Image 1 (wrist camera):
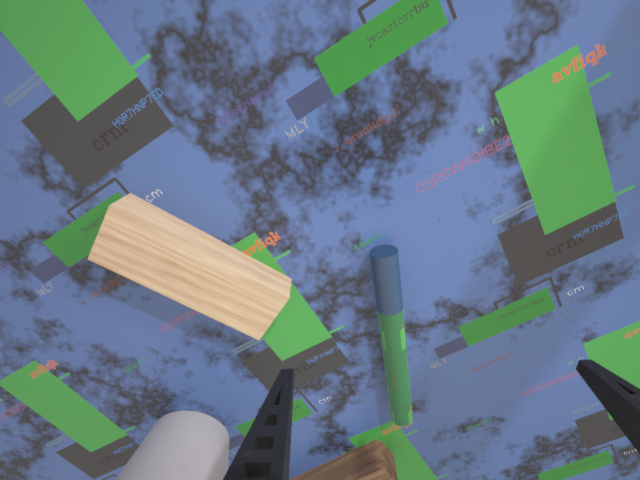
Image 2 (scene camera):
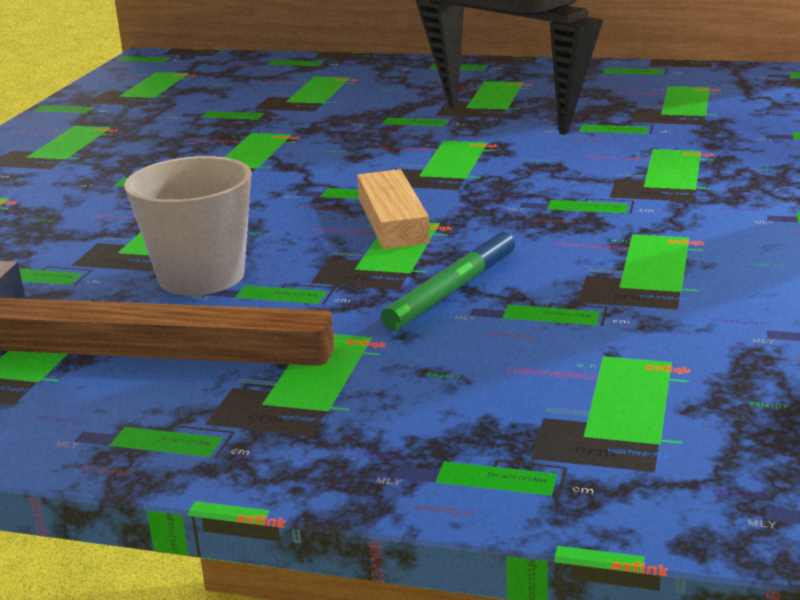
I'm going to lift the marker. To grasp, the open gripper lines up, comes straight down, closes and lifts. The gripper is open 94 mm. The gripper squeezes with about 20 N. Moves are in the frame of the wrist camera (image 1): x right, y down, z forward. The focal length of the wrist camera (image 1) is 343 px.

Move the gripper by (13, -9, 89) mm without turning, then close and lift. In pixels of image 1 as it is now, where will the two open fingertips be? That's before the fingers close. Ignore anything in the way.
(327, 299) and (486, 294)

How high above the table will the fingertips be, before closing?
15 mm

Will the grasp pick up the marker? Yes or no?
No
